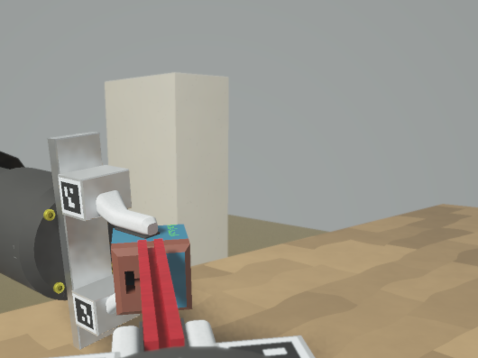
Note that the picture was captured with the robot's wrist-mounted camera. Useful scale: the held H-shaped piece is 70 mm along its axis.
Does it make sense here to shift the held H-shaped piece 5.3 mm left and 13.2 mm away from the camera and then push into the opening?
Yes. It's already straight, so go ahead.

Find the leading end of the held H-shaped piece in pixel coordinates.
(150, 251)

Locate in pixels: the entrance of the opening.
(137, 281)

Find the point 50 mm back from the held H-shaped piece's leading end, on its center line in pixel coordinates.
(159, 316)

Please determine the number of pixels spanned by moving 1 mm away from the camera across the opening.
2.5

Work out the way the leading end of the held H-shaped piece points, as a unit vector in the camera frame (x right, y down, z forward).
[-0.13, -0.32, 0.94]

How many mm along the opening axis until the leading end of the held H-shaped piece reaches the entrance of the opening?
3.8 mm

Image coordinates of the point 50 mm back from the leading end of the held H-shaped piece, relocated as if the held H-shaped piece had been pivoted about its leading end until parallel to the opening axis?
(157, 317)

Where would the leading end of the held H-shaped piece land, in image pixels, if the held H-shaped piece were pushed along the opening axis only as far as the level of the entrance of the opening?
(150, 247)

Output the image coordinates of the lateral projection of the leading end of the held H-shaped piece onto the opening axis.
(138, 286)

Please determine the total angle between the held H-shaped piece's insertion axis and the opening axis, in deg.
1°
